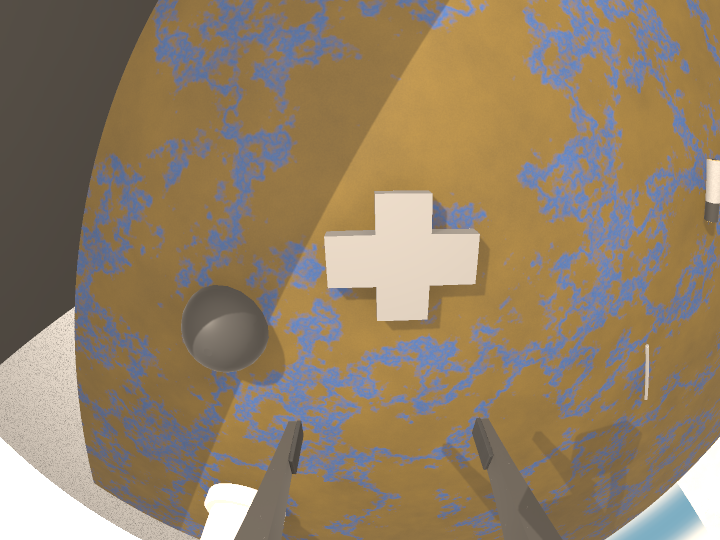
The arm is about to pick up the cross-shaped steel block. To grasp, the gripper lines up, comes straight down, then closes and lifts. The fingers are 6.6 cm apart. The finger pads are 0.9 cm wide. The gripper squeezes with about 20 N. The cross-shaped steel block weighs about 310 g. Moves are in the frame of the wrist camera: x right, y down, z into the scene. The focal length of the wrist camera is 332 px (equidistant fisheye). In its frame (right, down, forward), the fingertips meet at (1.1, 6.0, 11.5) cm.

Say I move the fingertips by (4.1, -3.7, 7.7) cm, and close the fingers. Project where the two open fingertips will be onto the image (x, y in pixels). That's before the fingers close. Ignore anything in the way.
(393, 309) and (498, 307)

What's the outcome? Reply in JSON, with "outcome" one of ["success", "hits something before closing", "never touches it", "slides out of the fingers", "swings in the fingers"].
{"outcome": "hits something before closing"}
